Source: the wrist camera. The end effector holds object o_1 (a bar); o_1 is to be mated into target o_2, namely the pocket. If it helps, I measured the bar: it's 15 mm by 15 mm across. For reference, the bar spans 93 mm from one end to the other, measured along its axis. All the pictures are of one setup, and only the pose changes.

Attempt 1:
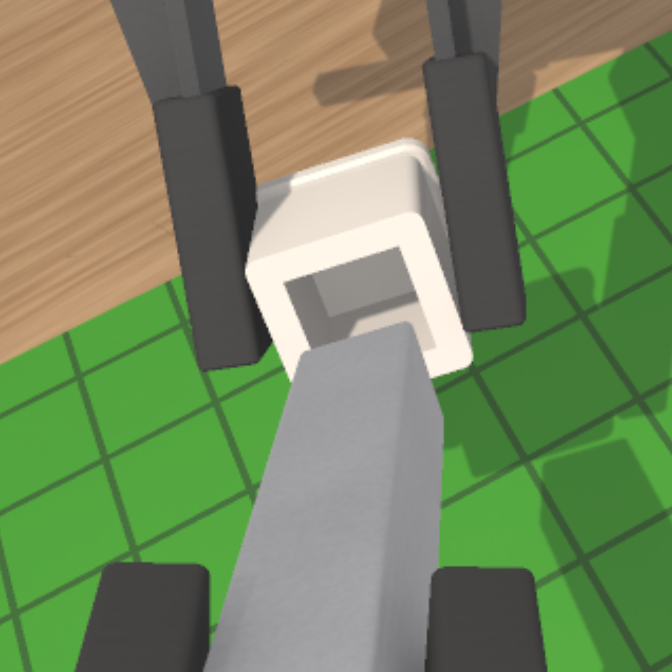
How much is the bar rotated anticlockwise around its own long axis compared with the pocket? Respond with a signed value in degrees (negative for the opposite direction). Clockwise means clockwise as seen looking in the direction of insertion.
-0.7
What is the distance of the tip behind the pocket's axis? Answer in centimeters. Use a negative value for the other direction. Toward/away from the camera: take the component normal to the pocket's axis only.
-0.02
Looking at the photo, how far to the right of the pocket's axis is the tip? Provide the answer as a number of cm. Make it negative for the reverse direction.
0.17
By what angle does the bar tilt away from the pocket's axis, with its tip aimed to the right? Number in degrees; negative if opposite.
3.3
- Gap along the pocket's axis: 2.07 cm

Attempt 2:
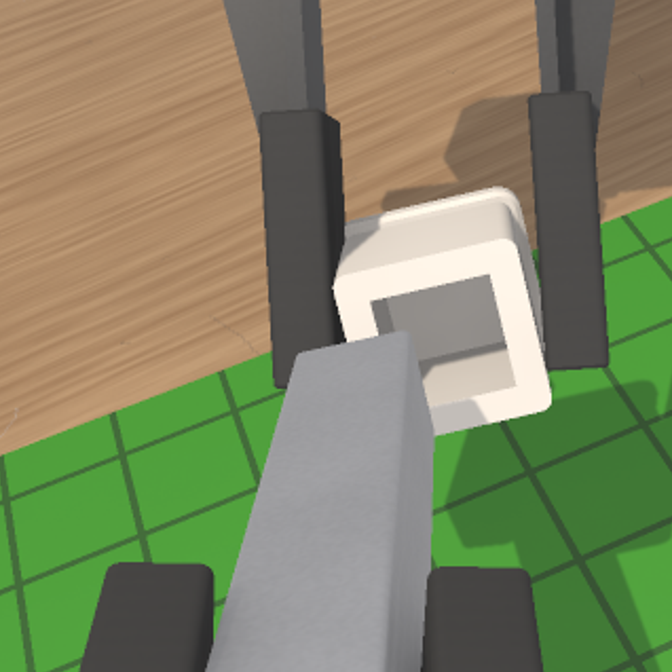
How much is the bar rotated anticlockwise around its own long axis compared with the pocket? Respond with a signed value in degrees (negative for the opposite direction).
-0.8
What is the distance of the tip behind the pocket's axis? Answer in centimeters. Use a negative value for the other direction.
0.22
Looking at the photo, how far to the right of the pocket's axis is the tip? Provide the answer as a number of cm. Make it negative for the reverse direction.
-0.98
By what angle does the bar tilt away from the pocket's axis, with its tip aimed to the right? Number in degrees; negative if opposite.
0.0
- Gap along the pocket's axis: 1.58 cm

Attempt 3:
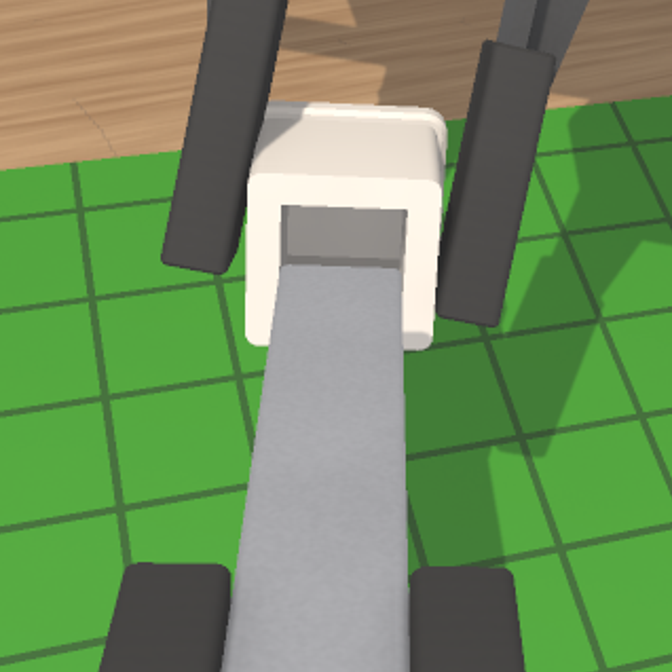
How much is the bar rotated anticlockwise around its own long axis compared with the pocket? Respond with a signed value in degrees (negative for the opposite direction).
0.0
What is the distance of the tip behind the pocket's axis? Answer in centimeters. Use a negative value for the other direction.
0.00
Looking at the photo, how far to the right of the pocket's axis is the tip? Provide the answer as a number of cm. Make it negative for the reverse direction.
0.00
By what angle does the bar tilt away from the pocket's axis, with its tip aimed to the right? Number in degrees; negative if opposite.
0.0
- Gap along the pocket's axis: 1.64 cm
